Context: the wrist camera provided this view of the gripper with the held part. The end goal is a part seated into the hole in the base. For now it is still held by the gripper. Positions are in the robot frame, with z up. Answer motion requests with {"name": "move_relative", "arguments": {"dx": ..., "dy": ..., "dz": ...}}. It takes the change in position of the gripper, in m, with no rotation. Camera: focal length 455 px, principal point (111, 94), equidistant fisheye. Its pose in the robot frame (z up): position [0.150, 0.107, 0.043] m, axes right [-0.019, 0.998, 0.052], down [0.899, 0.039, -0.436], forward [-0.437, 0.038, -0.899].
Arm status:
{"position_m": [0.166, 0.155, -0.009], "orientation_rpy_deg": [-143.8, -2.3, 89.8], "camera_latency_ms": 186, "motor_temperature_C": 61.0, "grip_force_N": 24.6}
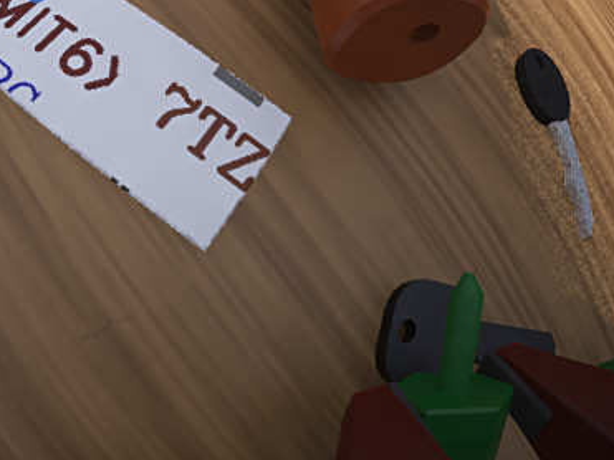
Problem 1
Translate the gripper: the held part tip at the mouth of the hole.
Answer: {"name": "move_relative", "arguments": {"dx": -0.036, "dy": 0.001, "dz": 0.001}}

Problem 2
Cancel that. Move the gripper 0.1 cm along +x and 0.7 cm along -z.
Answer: {"name": "move_relative", "arguments": {"dx": 0.001, "dy": 0.000, "dz": -0.007}}

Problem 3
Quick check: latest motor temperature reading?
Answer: 61.0 C
